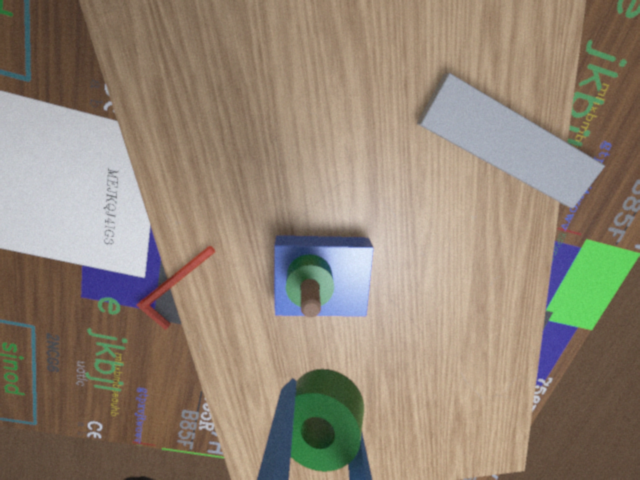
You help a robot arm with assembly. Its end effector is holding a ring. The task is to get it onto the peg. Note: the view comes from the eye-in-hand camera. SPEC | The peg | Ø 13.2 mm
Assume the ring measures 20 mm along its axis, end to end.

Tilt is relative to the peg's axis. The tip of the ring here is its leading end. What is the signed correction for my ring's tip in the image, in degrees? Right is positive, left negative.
-14°
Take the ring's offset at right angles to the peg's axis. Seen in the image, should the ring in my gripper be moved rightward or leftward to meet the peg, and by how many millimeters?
Leftward, 5 mm
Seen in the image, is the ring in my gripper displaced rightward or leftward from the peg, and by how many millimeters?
Rightward, 5 mm
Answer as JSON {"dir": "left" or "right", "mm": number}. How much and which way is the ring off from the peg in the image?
{"dir": "right", "mm": 5}
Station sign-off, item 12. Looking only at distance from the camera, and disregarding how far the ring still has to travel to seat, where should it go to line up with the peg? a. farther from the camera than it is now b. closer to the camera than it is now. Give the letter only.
b
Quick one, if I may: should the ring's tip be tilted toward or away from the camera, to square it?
Toward
